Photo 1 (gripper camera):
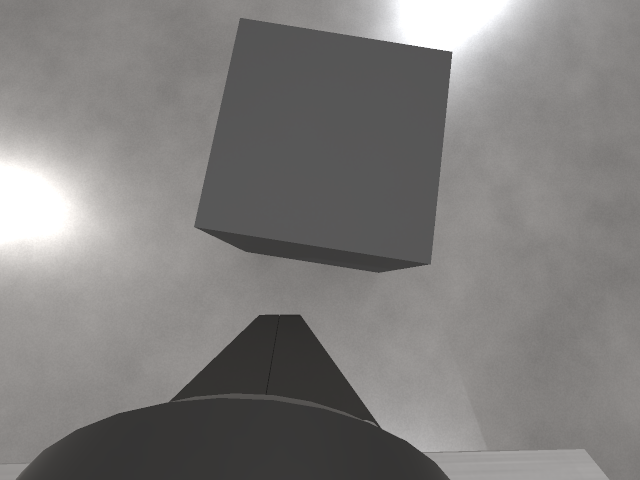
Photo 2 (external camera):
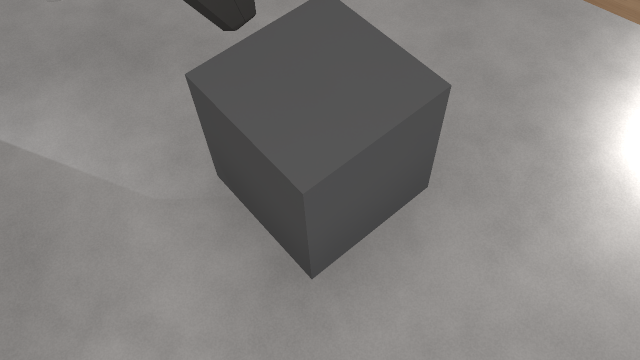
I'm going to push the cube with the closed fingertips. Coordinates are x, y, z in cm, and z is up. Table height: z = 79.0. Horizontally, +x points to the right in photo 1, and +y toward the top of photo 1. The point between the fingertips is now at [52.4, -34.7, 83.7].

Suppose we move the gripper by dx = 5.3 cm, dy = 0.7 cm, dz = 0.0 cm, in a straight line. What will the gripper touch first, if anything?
Nothing

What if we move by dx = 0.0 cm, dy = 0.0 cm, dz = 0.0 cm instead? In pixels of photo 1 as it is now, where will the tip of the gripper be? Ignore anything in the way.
[281, 324]

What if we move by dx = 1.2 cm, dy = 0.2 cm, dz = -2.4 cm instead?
[316, 311]
